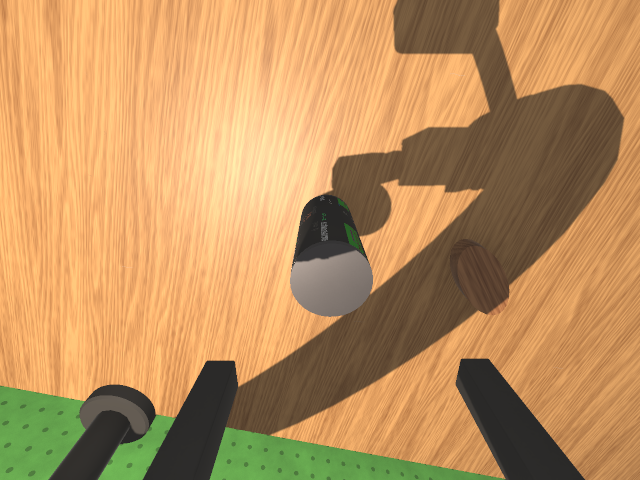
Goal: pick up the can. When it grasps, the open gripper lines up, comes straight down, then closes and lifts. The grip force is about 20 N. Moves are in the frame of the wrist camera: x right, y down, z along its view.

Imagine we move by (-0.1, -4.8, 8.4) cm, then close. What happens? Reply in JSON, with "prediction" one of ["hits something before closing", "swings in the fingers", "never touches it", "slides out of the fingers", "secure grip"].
{"prediction": "slides out of the fingers"}
